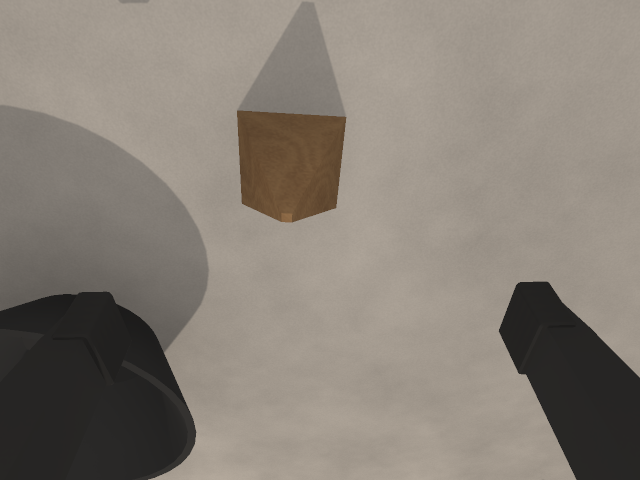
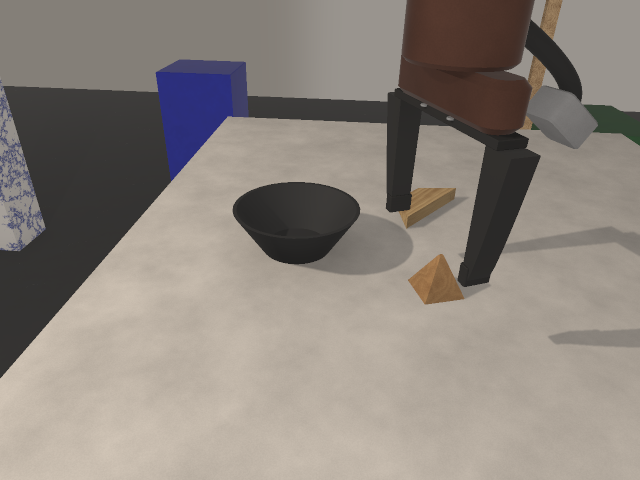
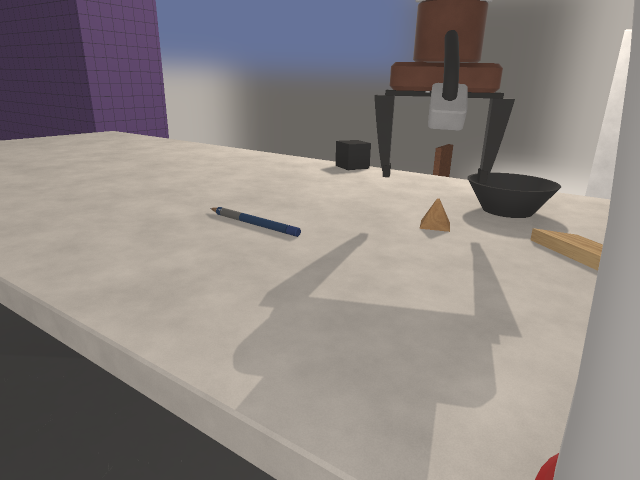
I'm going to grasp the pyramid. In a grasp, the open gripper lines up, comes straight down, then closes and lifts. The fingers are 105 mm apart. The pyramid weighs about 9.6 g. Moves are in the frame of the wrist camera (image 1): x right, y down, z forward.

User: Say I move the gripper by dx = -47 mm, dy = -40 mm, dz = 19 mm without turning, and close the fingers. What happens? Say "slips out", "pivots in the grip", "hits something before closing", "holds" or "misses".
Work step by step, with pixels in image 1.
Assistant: Open fingertips: (4, 181) and (334, 175)
Their height above the table: 15 mm
Way in: clear.
The fingers overlap it by 20 mm from their tips.
Width at the pads: 20 mm
Once gripped, the pads press on it about 25° from head-on.
Weight: about 9.6 g
Center of mass: (289, 176), 3 mm horizontally from the middle of where it's gripped
The pads can hold that.
Answer: holds
